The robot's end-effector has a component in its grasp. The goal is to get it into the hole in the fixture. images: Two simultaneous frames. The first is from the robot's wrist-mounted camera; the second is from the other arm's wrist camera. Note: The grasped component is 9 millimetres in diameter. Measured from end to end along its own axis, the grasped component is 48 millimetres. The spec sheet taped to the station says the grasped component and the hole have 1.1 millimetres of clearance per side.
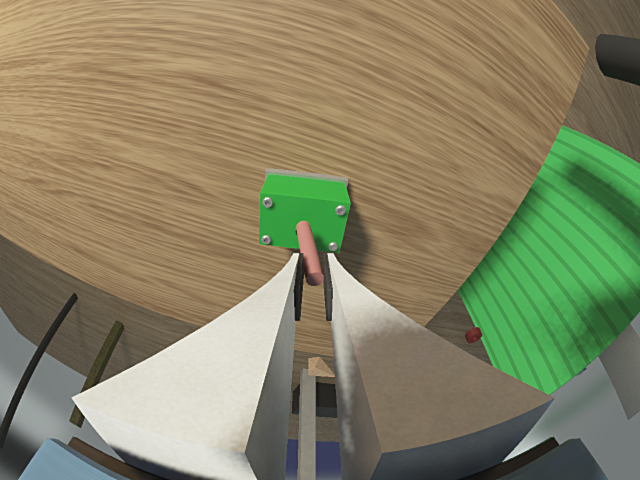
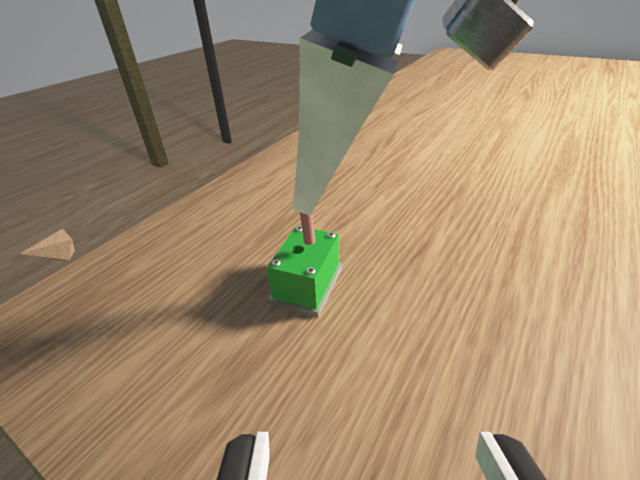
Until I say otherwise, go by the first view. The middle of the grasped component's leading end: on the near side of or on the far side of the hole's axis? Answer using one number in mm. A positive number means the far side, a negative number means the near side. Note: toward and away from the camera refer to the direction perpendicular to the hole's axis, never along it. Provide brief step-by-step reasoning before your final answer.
The first view: tip at [303, 227], hole at [304, 232]
The second view: tip at [309, 241], hole at [297, 249]
Let g be the gap along the axis, d the offset away from the first view's camera, and s the offset to the right in the first view
s ≈ -0.5 mm
In the first view it looks -3.0 mm out along the axis: 0.55 g + 0.84 d = -3.0
In the second view it looks 5.9 mm out along the axis: 0.78 g + 0.25 d - 0.58 s = 5.9
Solving: g = 10.6 mm, d = -10.5 mm
Answer: -10.5
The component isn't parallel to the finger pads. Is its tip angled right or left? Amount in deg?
8° left
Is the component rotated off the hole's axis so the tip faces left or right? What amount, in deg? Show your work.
Tip at [303, 227]
30 mm back along its center line: [310, 256]
If it were straight, that would be at [301, 257]
The difference has a component of 8.3 px right
At about 1.89 px/mm, that's 8.3 / 1.89 = 4.4 mm
Its tail end leans asin(4.4 / 30) = 8° that way, so its tip points left
Answer: 8° left
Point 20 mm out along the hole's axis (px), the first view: [303, 249]
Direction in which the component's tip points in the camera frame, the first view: [-0.15, -0.56, 0.82]
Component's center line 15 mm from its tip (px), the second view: [307, 227]
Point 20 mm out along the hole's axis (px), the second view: [295, 229]
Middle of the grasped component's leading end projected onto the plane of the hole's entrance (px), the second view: [309, 251]
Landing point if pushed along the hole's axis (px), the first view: [304, 218]
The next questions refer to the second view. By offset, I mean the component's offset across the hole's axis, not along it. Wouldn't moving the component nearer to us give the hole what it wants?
No
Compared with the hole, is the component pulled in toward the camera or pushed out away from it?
Pulled in
